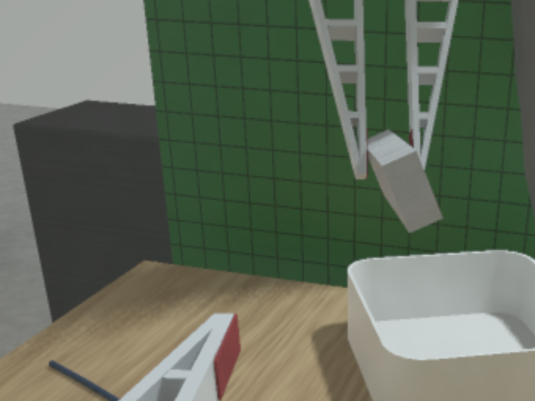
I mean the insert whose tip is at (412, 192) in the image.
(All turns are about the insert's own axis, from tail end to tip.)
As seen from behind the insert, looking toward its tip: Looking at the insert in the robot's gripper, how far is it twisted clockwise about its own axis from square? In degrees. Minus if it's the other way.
+24
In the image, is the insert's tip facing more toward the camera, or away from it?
Toward
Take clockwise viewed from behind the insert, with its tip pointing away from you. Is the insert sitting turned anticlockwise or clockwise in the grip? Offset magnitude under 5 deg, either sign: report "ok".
Clockwise
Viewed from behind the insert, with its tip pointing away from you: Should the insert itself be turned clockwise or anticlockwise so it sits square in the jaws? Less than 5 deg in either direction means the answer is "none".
Anticlockwise
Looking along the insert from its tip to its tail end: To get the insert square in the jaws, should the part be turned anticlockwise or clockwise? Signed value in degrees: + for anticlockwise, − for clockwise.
-24
